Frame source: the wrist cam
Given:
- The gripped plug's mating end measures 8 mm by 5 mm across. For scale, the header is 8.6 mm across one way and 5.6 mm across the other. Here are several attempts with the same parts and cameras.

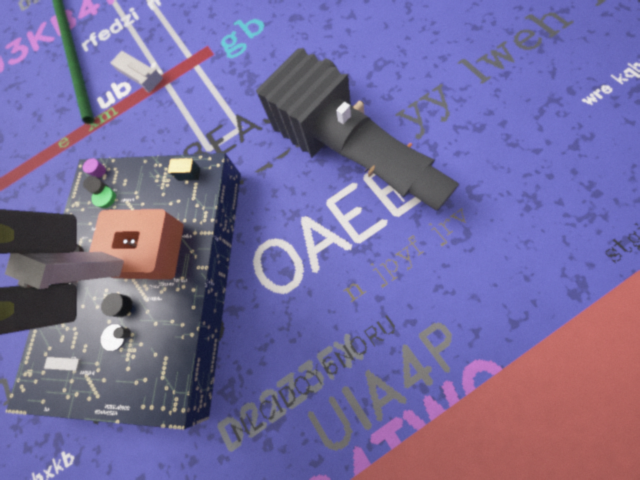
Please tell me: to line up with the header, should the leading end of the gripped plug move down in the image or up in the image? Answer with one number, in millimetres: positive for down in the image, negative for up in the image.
-7.8
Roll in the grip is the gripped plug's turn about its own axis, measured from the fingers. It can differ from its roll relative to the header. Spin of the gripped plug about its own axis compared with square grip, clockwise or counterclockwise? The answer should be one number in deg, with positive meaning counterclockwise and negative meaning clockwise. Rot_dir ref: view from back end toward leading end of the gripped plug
-19
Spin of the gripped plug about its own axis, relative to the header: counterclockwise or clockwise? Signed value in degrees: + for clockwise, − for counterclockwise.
19
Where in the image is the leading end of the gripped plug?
(111, 263)
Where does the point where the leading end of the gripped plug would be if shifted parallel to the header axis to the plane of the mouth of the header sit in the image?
(117, 265)

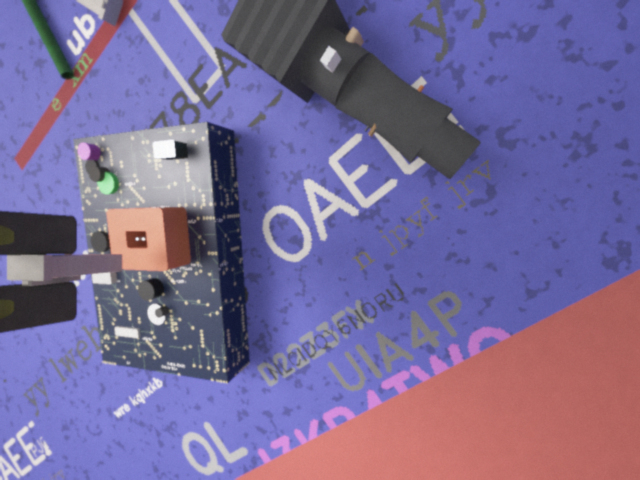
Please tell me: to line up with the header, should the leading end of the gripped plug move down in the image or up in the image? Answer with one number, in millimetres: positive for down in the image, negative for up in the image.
-5.4
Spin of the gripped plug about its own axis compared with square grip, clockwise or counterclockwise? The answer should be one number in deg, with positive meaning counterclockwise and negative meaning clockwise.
0
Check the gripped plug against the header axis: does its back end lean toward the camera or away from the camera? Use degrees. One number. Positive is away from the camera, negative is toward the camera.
-10
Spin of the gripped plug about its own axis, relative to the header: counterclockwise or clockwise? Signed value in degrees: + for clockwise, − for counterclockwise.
0
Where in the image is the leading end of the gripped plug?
(111, 262)
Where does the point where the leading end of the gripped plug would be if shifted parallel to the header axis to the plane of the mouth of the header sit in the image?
(141, 256)

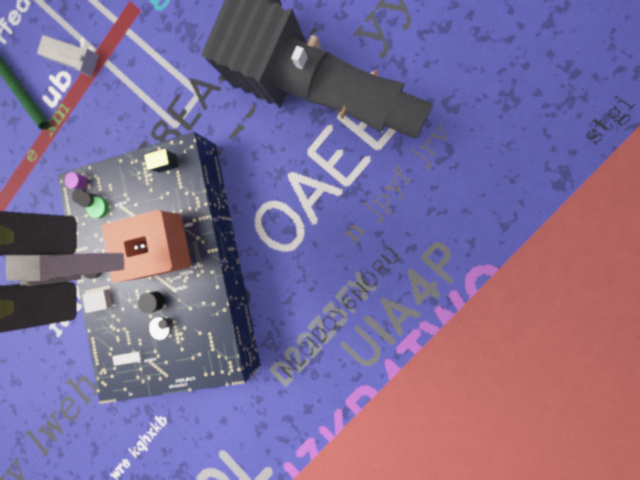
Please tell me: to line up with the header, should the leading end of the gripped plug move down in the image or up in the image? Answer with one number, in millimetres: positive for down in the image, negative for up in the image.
-4.1
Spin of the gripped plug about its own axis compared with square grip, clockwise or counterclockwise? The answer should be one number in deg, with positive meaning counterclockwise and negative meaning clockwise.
0
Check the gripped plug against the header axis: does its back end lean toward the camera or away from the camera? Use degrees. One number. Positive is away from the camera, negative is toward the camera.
2
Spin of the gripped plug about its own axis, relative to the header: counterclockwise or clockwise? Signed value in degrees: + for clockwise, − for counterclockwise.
12
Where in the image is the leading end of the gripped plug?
(113, 261)
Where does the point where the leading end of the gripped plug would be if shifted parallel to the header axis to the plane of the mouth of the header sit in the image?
(142, 259)

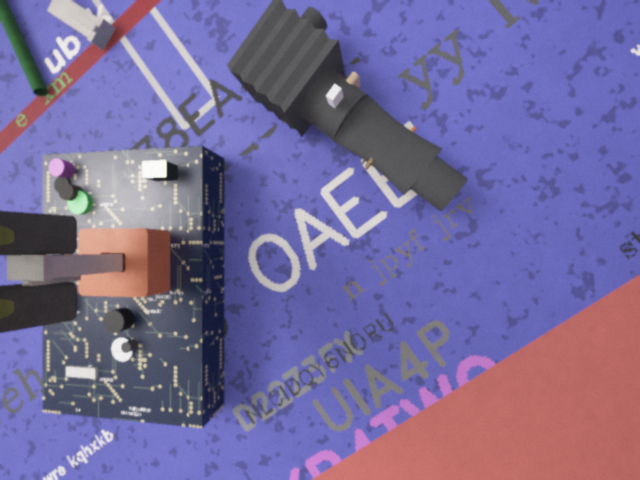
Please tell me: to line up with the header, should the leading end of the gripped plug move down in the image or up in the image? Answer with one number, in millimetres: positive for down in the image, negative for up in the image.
0.0
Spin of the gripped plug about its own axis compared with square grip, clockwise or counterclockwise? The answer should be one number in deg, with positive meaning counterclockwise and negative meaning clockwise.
0
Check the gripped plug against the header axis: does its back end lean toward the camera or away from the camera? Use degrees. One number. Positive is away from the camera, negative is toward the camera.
0
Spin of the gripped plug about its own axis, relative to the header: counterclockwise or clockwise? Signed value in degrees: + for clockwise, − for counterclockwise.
0
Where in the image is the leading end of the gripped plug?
(111, 262)
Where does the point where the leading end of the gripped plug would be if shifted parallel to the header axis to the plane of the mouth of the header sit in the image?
(112, 262)

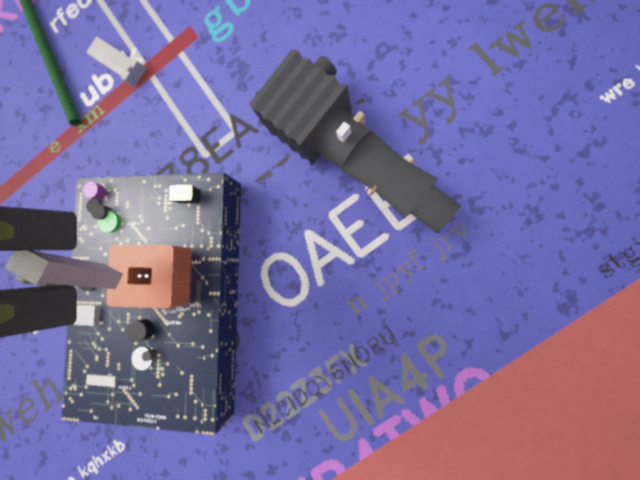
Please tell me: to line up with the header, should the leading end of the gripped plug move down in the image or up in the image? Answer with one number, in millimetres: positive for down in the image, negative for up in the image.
0.1
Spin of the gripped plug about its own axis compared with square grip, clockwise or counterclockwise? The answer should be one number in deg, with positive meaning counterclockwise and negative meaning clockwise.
-22
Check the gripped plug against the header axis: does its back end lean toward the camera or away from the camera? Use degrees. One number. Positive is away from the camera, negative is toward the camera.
-1
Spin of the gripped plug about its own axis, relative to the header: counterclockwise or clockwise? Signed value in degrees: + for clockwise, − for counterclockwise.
22
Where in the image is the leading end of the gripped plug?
(109, 276)
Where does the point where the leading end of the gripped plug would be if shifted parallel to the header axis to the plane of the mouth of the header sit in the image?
(135, 275)

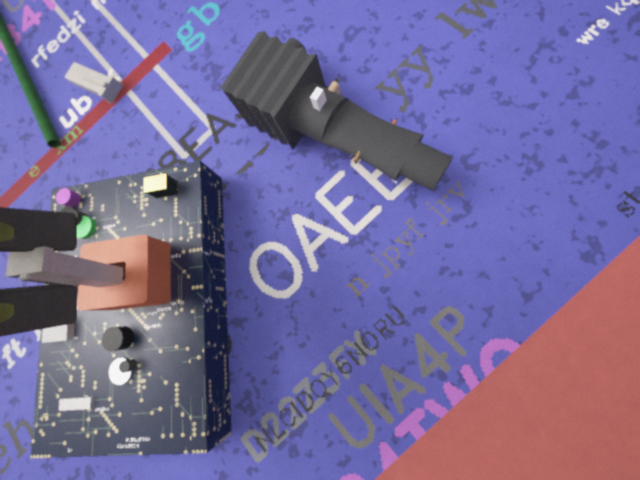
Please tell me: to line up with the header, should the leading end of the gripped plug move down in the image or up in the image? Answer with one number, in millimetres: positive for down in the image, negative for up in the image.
-1.5
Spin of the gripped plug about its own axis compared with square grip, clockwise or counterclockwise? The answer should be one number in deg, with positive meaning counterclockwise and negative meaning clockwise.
8
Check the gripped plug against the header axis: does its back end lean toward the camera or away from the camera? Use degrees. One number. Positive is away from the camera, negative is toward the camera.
1
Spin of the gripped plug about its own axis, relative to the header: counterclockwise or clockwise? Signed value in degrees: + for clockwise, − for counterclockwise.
0
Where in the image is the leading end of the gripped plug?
(111, 277)
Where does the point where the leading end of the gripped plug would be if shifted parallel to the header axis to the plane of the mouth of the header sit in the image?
(112, 277)

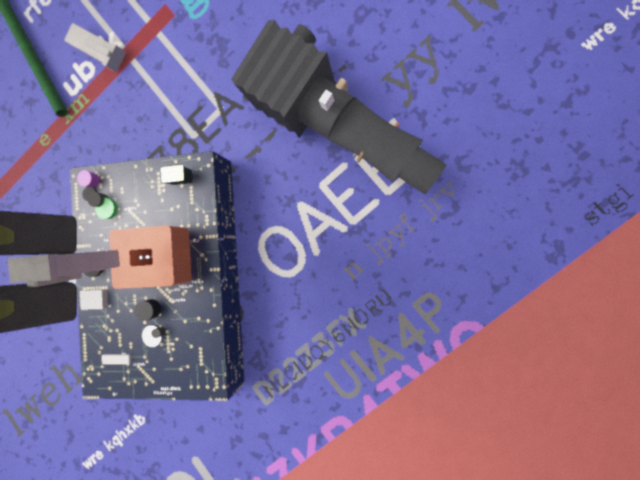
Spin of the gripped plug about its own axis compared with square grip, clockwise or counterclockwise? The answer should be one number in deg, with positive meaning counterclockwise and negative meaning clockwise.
4
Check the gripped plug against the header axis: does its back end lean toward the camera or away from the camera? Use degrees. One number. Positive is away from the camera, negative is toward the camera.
-5
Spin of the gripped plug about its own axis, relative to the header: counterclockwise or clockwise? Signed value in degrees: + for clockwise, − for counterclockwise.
-1
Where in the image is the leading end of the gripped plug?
(106, 259)
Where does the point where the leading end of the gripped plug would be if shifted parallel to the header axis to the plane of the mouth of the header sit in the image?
(141, 257)

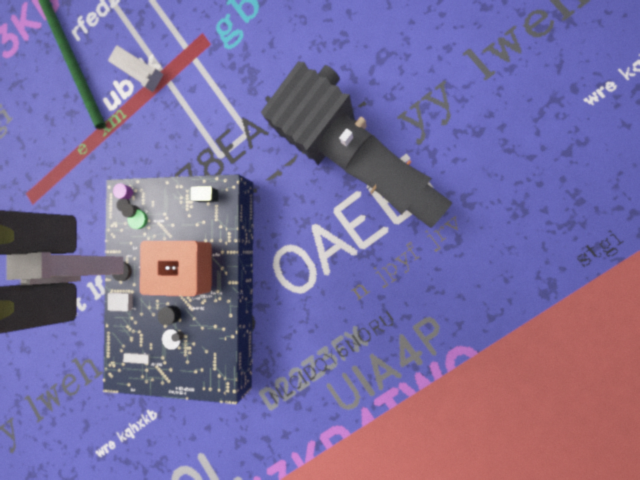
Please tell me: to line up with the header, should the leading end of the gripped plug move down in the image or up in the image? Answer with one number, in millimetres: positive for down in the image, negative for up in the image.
1.7
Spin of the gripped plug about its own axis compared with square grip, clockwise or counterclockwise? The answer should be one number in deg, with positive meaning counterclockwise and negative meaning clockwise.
4
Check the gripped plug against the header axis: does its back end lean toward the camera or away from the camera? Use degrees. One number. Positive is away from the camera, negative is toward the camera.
1
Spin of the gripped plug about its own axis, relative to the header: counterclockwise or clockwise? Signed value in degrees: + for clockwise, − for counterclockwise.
-4
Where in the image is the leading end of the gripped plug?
(112, 265)
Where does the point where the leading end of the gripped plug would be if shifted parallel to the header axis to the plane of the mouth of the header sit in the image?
(168, 263)
